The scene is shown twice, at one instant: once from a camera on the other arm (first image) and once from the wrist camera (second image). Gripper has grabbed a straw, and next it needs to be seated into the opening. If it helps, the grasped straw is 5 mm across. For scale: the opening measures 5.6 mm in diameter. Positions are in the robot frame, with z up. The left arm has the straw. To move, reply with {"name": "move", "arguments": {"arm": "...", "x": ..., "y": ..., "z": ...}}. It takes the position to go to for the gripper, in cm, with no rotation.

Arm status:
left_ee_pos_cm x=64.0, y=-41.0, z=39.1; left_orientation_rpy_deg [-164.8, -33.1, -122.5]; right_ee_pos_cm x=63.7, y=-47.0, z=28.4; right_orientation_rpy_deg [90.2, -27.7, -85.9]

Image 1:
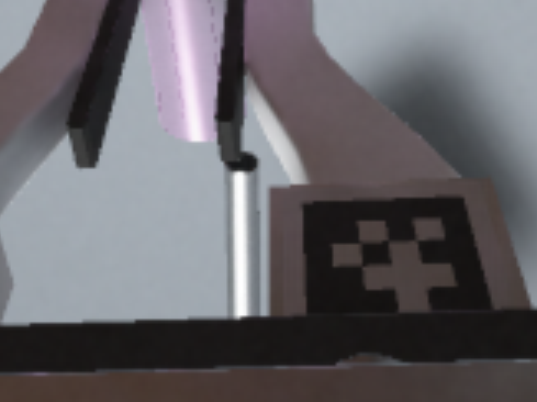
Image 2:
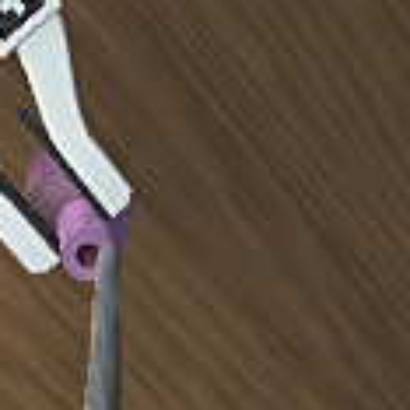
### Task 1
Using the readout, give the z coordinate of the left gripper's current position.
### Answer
39.1
